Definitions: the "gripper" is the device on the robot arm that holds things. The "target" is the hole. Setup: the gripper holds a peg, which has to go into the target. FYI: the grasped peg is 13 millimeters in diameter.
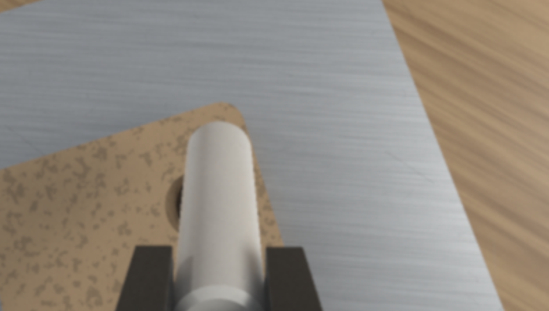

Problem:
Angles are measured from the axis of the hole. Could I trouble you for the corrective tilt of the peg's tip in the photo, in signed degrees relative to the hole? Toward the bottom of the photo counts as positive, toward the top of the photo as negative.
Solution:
+31°
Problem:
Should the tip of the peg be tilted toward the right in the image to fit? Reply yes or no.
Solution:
yes
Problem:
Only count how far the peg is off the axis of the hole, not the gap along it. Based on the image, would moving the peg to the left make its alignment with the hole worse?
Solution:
No
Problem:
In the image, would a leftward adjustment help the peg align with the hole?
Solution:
Yes
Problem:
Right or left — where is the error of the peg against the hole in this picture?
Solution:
Right
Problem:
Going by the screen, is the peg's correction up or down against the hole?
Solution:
The correction is down on the screen.
